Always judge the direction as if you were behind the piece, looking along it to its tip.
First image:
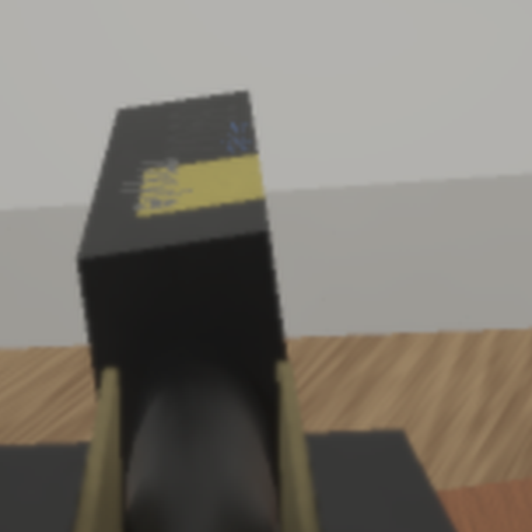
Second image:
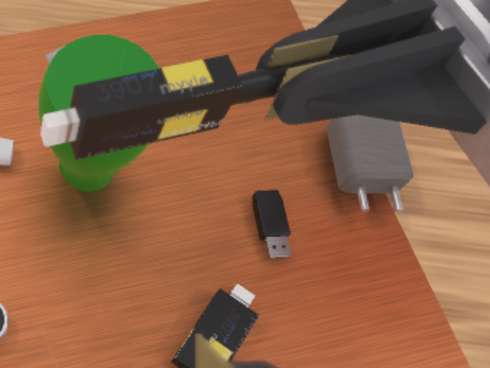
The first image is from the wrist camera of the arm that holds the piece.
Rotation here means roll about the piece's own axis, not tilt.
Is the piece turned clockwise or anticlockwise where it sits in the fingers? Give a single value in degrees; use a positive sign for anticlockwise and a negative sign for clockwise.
6.8
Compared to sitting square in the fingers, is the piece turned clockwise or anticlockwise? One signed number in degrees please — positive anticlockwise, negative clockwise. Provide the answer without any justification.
6.8
